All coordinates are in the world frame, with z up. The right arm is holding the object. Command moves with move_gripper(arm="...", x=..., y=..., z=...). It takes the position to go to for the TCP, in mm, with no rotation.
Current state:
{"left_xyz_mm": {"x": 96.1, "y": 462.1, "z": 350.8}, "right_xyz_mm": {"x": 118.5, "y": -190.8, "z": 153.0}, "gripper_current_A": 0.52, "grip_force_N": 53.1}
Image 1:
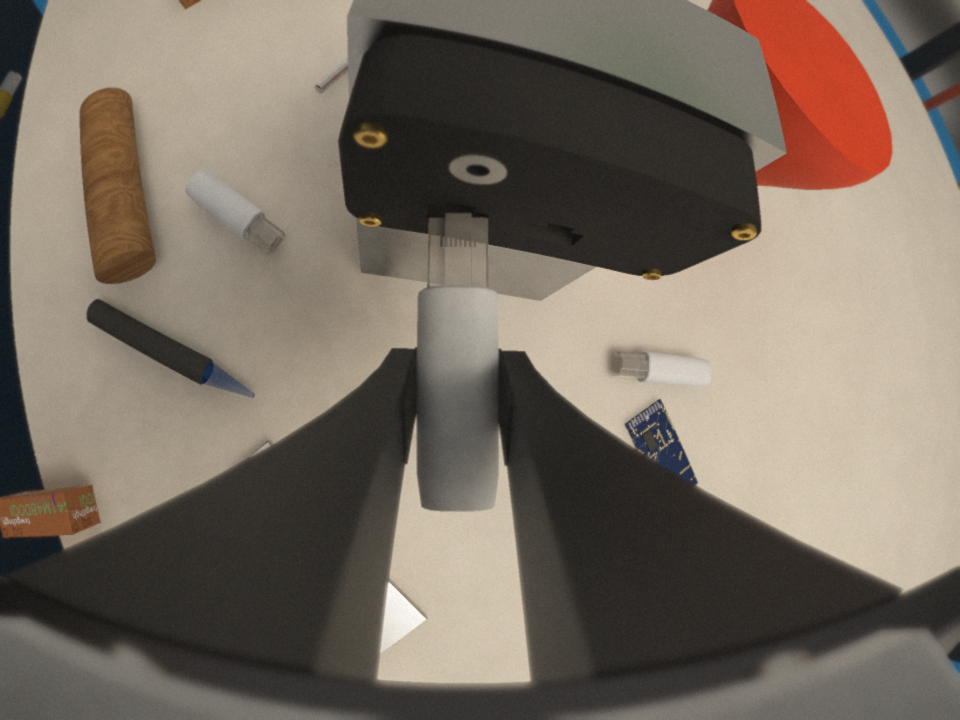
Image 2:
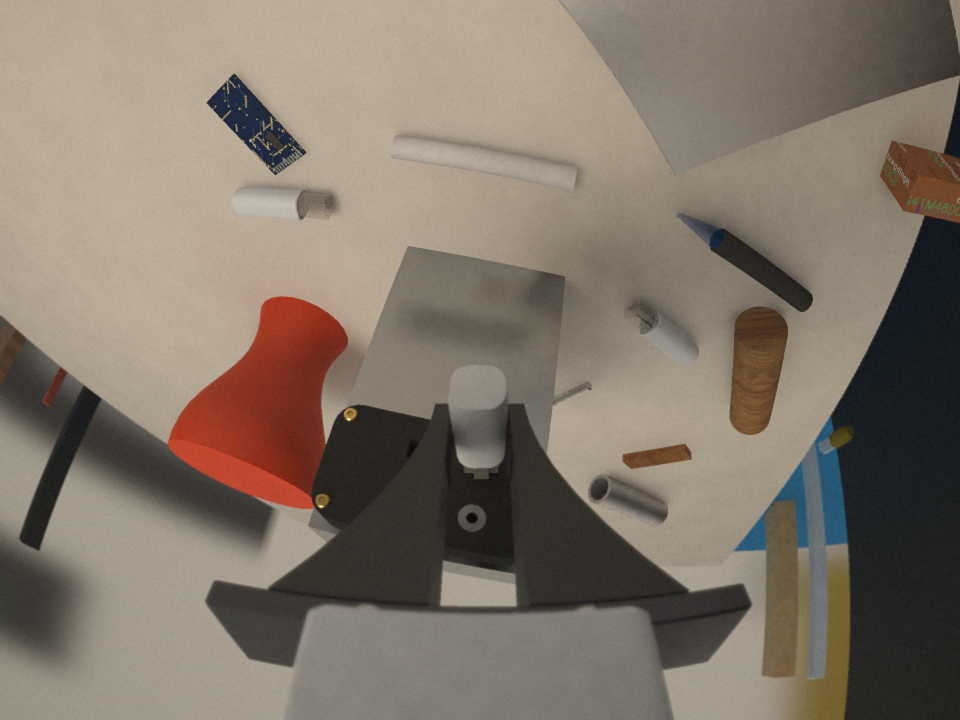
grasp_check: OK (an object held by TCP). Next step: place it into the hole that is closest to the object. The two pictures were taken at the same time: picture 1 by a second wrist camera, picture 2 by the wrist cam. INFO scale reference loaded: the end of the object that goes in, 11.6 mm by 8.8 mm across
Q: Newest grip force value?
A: 53.1 N
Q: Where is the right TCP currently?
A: {"x": 118.5, "y": -190.8, "z": 153.0}
